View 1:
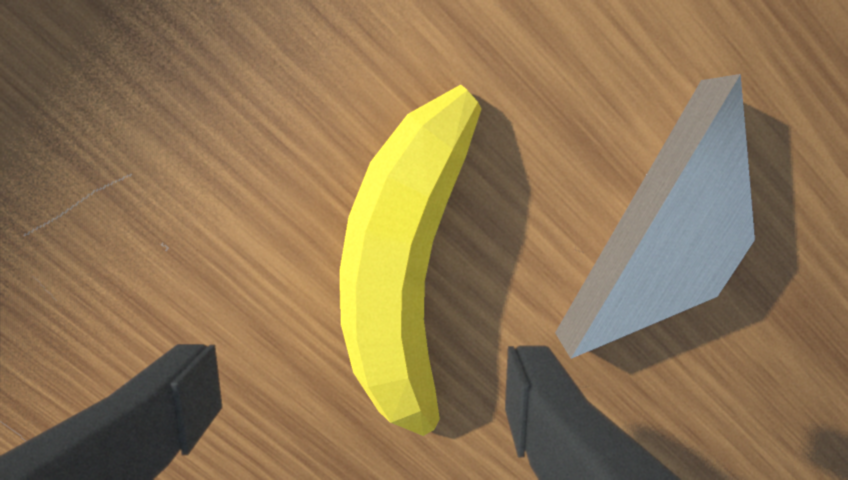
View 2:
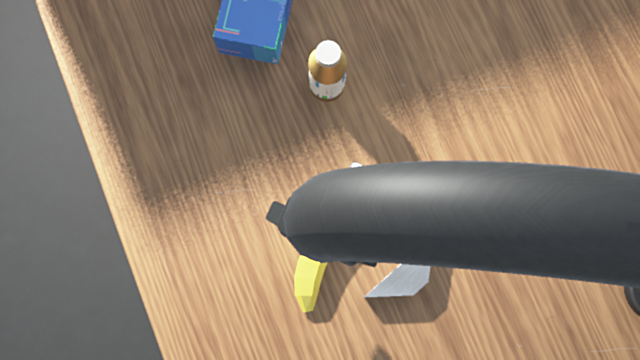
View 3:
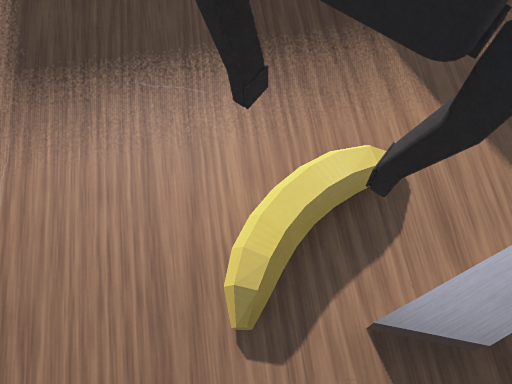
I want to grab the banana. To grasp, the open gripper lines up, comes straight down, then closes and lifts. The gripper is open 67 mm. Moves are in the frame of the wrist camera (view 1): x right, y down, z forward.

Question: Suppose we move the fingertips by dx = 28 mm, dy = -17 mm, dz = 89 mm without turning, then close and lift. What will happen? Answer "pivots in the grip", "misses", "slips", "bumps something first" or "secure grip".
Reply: bumps something first
